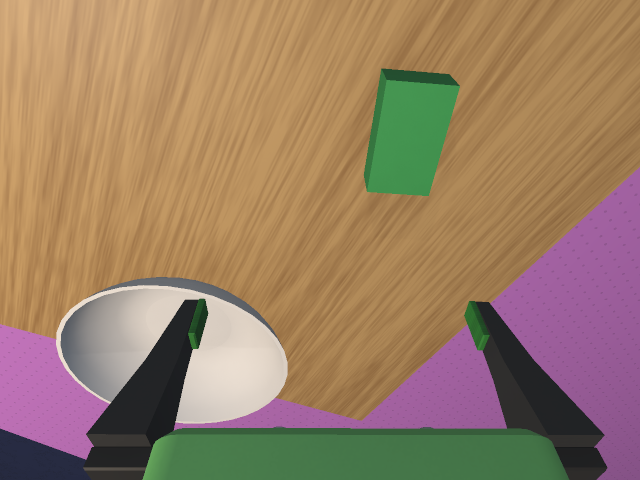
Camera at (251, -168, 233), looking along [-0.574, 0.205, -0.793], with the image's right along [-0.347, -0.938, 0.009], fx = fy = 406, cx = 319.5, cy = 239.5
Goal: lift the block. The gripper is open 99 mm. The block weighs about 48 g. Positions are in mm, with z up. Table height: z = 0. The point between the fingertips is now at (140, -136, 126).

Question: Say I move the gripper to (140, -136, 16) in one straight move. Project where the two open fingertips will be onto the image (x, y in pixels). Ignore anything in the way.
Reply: (246, 169) and (412, 171)

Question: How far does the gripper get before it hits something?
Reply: About 105 mm
